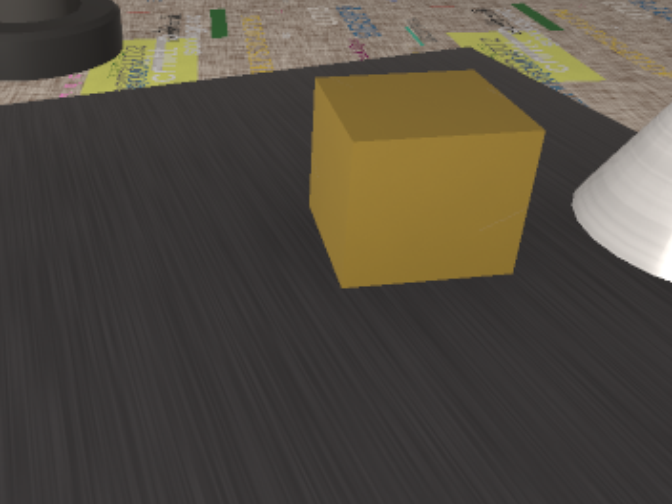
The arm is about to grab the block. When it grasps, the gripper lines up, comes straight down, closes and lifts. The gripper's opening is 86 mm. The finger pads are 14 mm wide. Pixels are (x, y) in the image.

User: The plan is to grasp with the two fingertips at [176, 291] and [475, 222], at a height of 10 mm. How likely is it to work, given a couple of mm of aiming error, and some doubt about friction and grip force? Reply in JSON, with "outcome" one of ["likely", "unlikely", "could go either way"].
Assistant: {"outcome": "unlikely"}
